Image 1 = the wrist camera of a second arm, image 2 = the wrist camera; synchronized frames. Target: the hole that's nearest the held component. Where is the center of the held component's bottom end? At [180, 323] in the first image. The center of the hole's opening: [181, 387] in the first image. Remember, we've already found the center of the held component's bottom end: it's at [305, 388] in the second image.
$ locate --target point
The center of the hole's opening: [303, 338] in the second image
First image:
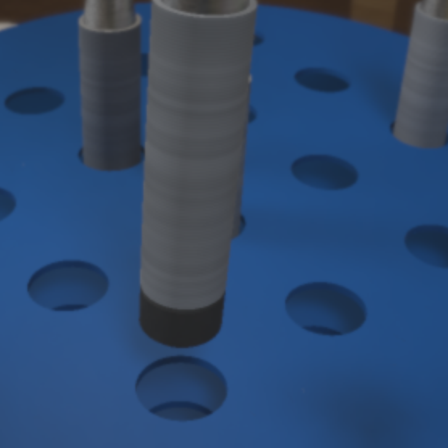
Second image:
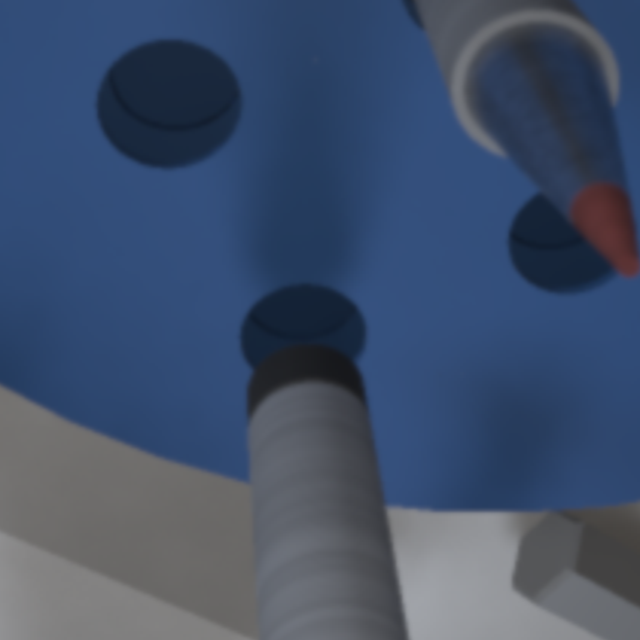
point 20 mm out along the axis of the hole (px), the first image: [183, 315]
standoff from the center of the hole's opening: 16 mm
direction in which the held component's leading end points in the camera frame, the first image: [-0.08, 0.69, 0.72]
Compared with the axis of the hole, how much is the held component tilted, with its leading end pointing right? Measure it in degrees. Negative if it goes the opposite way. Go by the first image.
-1.8
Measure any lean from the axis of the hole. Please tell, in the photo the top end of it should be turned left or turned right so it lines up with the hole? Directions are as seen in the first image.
left
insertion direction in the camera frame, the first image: [-0.05, 0.68, 0.73]
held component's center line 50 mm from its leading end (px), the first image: [197, 97]
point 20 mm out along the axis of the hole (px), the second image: [307, 414]
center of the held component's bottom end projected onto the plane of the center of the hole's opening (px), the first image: [178, 381]
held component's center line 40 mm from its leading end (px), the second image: [327, 584]
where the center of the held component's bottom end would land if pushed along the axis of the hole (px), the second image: [302, 328]
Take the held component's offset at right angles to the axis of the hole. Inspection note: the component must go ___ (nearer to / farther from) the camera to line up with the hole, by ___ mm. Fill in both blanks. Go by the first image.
Nearer to, 2 mm
